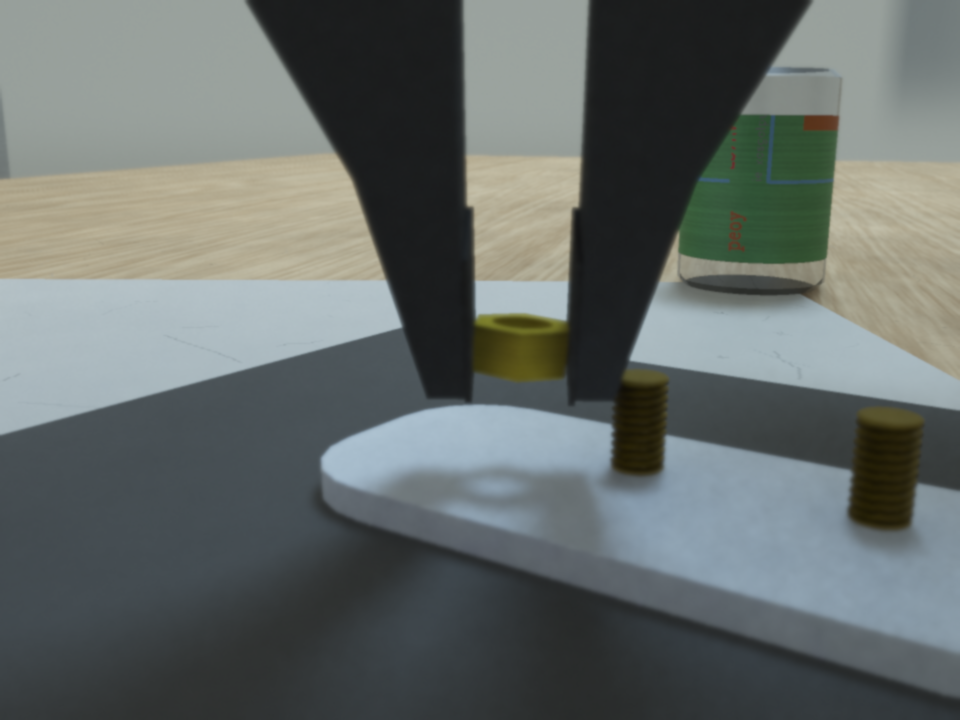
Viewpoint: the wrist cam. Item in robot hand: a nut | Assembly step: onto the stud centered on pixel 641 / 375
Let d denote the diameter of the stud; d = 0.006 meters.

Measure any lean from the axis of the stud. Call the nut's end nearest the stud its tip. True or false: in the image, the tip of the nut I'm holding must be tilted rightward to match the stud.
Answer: True
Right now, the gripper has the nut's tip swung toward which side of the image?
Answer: Left
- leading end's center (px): (518, 369)
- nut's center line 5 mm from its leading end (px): (522, 323)
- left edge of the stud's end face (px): (613, 374)
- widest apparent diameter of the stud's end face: 55 px
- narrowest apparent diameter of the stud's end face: 14 px
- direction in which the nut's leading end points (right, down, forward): [-0.07, 0.97, 0.24]
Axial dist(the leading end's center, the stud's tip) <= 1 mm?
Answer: yes
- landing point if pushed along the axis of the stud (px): (518, 373)
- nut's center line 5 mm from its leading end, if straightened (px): (519, 323)
